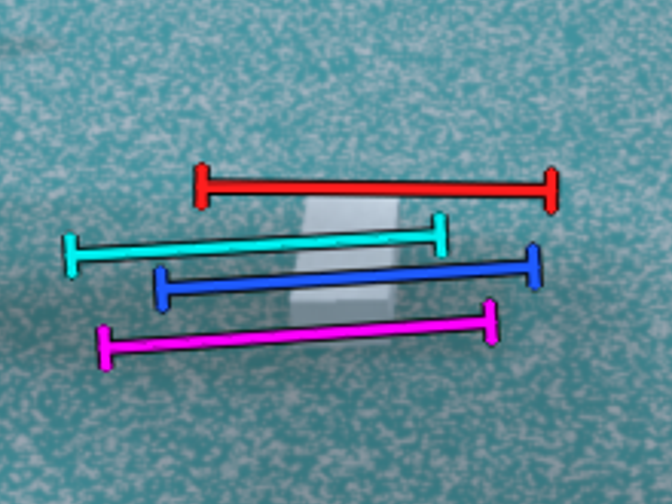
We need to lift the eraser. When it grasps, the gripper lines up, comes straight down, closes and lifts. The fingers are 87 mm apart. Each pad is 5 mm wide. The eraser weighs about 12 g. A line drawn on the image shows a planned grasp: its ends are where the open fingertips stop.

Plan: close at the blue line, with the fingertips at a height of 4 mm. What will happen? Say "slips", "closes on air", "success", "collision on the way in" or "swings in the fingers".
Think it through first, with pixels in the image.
Open fingertips: [161, 289] and [533, 266]
Way in: clear.
The fingers overlap it by 8 mm from their tips.
Width at the pads: 21 mm
Once gripped, the pads press on it about 5° from head-on.
Weight: about 12 g
Center of mass: [348, 265], 3 mm horizontally from the middle of where it's gripped
The pads can hold that.
Answer: success
